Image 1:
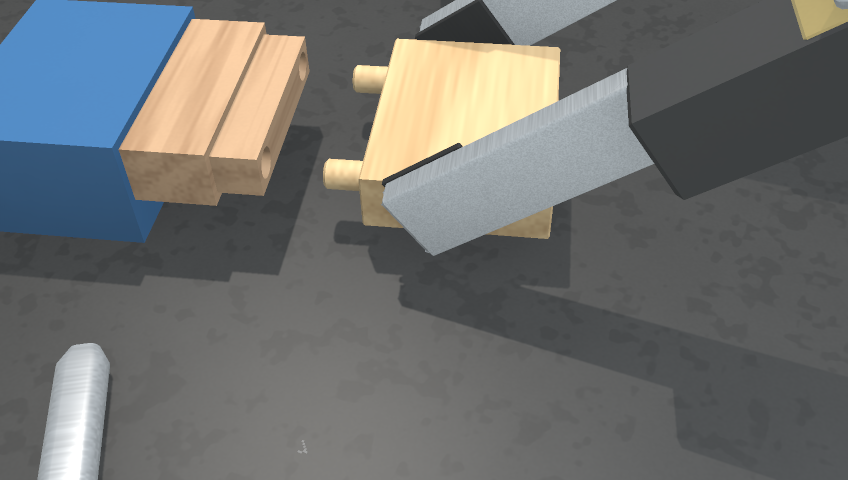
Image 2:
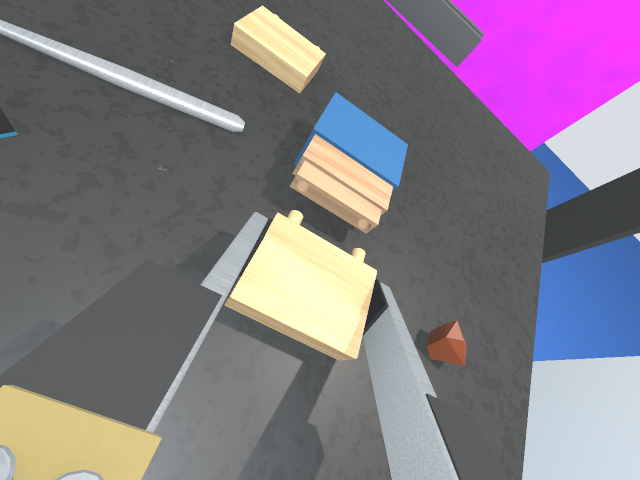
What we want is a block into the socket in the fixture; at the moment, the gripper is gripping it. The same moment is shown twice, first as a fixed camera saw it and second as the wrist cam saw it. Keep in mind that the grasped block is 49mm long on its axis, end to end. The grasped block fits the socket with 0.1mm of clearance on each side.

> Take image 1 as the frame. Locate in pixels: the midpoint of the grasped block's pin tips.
(341, 123)

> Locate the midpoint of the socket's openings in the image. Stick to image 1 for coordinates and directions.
(285, 111)

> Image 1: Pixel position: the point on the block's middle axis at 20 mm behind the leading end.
(427, 128)

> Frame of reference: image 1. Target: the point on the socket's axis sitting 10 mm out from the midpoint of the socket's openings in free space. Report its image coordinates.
(329, 114)

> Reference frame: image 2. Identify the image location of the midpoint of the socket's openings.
(334, 205)

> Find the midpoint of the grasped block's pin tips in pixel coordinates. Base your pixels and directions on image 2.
(329, 233)

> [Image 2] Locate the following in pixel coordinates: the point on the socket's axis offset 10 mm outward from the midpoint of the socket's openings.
(327, 220)

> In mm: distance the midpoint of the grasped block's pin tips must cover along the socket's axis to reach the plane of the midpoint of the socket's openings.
11 mm

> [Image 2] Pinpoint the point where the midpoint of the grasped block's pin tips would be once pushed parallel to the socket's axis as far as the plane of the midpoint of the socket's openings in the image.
(335, 216)

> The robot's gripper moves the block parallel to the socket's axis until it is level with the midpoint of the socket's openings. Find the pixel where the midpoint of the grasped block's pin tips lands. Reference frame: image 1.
(293, 120)

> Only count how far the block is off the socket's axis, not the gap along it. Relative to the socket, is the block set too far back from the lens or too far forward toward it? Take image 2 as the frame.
Too far back from the lens, 7 mm.

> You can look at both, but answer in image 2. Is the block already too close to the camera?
No

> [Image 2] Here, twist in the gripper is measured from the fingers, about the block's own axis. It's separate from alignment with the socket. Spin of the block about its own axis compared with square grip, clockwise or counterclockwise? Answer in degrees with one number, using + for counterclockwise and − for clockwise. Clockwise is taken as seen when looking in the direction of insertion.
0

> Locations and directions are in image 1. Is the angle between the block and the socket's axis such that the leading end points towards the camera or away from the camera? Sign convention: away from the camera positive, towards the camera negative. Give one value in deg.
0
